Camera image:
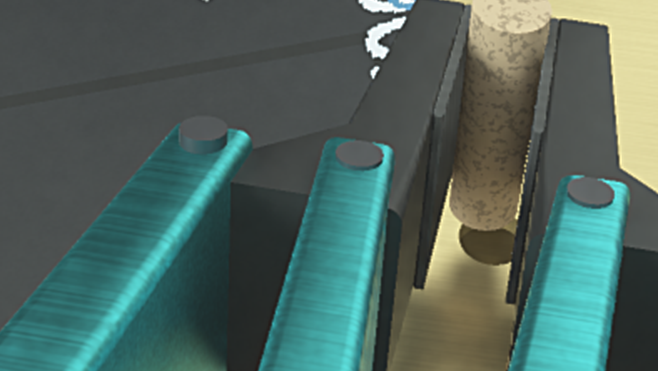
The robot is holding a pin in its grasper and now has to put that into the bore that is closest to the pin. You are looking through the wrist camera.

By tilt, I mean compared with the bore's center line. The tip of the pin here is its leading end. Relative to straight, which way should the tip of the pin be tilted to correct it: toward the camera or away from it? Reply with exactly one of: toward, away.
away
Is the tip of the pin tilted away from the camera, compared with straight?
No
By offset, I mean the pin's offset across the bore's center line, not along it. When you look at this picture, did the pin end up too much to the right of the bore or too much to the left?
left
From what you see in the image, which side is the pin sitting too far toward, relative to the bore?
The left
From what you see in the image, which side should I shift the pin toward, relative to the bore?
The right
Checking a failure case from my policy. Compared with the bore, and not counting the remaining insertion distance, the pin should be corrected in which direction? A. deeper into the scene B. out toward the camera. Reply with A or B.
A
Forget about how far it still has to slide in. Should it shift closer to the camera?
No
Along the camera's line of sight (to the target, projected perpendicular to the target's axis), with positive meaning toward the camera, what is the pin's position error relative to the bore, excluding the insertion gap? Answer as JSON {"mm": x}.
{"mm": 1.1}
